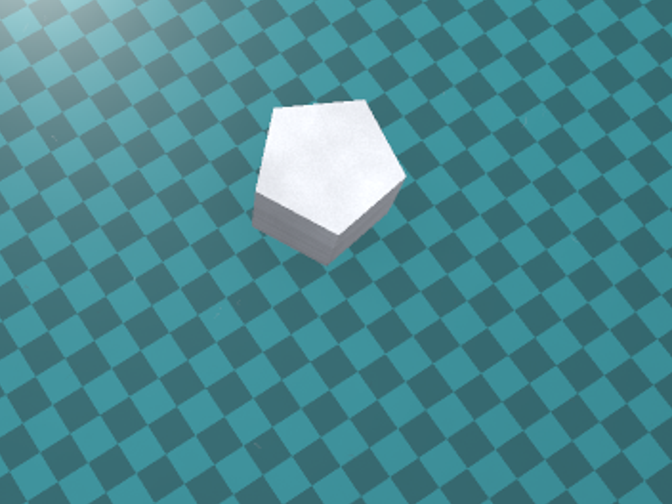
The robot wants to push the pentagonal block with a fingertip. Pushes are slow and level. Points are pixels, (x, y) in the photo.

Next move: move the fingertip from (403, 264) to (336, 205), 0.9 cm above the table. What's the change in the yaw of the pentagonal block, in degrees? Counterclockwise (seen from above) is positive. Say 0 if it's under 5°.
0
